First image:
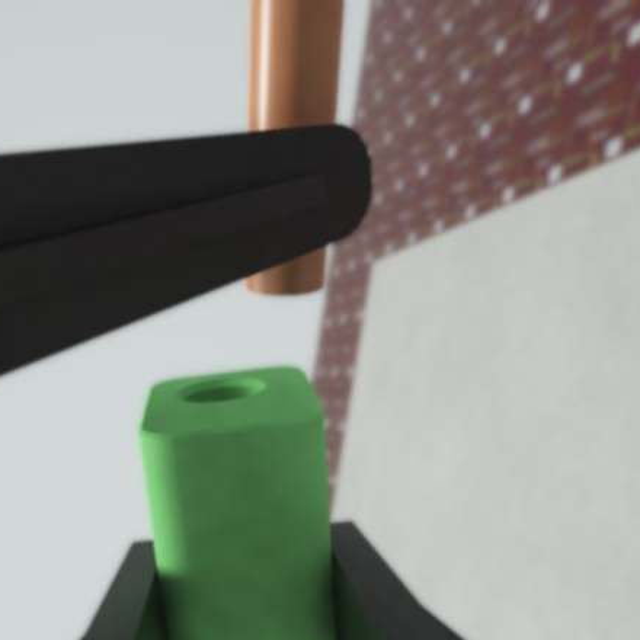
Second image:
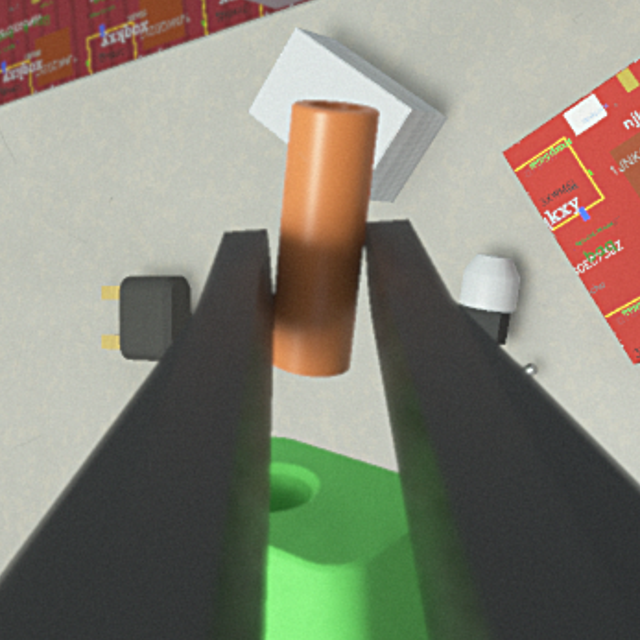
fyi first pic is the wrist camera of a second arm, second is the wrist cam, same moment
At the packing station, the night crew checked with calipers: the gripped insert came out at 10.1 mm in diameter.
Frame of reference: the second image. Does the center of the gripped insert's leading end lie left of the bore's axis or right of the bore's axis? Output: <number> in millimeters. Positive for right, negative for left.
6.1

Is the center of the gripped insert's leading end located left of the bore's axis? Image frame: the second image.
no

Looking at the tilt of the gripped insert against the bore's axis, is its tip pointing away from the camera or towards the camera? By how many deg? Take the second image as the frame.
away, 1.1°

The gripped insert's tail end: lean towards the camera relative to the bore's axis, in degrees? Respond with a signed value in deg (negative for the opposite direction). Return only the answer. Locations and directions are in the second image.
1.1

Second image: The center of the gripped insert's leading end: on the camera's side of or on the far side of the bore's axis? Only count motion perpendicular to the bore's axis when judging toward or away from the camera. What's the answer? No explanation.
far side

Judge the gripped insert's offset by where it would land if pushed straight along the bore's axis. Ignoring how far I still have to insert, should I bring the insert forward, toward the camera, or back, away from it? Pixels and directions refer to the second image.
I should bring it forward.

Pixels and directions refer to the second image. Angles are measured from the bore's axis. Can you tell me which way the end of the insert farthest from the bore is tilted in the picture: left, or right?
Right

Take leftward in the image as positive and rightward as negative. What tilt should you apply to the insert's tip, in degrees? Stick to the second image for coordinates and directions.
-9.8°

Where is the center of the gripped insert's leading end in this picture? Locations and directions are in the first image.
(284, 285)

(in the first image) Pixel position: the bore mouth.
(219, 389)

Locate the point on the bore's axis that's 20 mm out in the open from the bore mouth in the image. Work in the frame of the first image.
(203, 234)

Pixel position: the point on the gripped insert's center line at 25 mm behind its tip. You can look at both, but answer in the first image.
(294, 61)

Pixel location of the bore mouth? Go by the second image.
(268, 486)

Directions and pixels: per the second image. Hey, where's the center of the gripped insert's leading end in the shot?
(308, 360)

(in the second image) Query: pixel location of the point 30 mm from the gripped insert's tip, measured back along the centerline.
(334, 117)

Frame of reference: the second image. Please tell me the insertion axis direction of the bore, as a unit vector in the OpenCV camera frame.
[0.10, 0.98, 0.20]

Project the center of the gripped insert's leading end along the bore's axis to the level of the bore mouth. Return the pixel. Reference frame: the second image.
(316, 455)

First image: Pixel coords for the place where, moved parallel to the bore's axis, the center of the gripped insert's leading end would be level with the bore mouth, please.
(291, 380)
